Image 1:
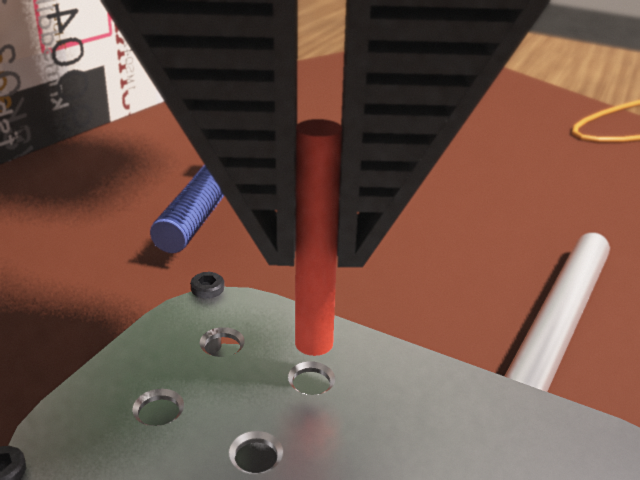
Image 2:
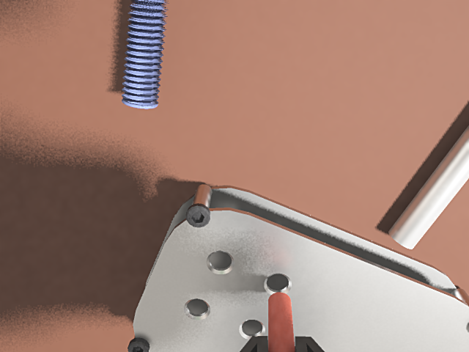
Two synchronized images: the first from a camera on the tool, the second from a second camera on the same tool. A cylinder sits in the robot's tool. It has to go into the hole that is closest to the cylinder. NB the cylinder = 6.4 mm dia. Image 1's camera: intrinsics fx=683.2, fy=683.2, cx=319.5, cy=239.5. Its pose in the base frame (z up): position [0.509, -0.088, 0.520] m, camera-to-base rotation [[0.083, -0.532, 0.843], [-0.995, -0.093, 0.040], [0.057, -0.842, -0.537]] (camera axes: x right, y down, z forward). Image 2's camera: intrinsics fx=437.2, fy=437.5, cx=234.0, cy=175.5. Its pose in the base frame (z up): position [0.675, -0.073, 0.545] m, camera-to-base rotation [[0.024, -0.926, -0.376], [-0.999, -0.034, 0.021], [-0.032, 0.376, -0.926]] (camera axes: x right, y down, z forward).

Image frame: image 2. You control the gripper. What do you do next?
It's lined up and straight, so push it straight in.
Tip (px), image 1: [314, 343]
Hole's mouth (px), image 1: [311, 377]
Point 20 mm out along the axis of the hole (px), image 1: [318, 285]
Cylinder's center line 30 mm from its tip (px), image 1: [317, 182]
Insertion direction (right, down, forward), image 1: [-0.06, 0.84, 0.54]
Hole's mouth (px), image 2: [277, 284]
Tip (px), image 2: [279, 301]
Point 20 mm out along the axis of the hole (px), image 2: [282, 332]
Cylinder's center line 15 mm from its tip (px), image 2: [281, 339]
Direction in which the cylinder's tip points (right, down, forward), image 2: [0.07, -0.36, 0.93]
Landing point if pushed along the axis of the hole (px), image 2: [277, 284]
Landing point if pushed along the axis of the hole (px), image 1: [311, 377]
